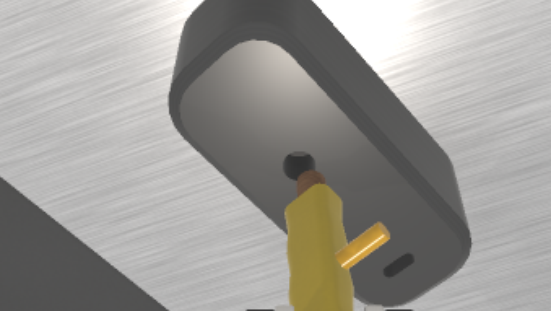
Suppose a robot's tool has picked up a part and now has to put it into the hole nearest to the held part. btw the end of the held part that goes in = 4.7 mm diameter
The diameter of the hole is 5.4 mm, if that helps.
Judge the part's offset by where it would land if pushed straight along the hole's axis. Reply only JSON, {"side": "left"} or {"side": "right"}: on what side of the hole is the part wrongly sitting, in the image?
{"side": "right"}

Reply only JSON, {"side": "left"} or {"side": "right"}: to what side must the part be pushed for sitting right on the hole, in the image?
{"side": "left"}

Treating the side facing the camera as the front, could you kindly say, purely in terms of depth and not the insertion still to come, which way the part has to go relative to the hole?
Toward the front

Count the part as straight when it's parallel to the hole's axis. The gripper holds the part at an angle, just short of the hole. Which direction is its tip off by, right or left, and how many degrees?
Left, 2 degrees
